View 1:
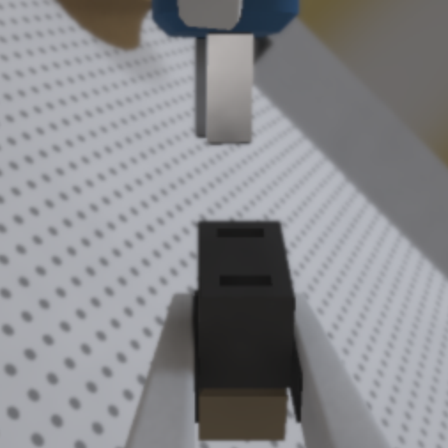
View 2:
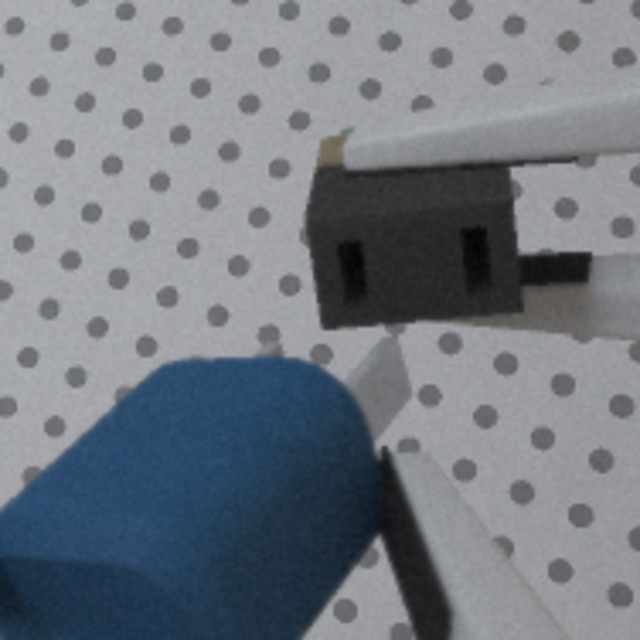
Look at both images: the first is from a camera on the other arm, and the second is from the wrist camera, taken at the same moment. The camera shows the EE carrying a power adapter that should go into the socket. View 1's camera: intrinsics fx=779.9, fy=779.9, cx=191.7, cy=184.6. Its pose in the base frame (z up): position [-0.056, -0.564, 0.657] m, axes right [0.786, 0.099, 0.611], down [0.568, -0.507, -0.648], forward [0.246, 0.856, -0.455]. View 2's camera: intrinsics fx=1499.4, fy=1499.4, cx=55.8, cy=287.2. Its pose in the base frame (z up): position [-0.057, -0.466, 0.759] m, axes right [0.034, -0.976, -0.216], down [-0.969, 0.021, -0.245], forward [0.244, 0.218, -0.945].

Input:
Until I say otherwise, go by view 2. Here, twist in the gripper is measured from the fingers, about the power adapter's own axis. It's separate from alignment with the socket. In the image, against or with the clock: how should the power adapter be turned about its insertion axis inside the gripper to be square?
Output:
with the clock
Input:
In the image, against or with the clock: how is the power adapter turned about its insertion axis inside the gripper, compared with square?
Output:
against the clock
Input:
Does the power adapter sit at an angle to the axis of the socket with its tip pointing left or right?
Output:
Right
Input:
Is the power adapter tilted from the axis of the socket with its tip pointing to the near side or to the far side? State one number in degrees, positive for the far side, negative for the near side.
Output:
-4
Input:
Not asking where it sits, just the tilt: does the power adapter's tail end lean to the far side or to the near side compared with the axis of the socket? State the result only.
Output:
Far side
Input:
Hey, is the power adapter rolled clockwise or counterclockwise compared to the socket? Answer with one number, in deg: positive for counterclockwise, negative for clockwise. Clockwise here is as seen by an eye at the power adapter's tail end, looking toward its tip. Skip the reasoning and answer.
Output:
7
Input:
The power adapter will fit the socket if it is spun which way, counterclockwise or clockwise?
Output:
clockwise
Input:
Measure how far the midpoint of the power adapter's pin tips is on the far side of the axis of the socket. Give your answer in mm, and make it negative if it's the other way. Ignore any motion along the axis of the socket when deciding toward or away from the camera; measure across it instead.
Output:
5
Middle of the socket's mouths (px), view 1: (243, 255)
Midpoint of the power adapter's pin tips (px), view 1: (221, 140)
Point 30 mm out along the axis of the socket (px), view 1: (250, 64)
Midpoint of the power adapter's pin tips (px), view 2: (340, 366)
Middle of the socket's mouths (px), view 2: (413, 266)
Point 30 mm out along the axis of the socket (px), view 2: (408, 400)
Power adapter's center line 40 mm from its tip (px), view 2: (132, 594)
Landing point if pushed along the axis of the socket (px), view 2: (348, 301)
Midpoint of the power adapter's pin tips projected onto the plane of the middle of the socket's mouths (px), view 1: (219, 229)
